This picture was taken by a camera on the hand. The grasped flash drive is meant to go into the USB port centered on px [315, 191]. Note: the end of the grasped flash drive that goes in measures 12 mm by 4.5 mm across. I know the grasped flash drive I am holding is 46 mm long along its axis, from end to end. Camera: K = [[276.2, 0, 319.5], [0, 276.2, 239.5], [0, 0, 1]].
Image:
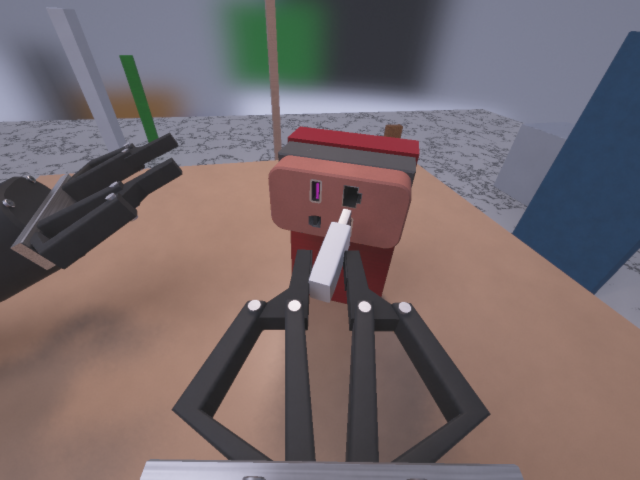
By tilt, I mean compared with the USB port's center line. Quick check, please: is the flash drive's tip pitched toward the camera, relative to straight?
Yes

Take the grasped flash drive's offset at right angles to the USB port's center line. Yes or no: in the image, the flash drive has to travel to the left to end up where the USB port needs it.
Yes
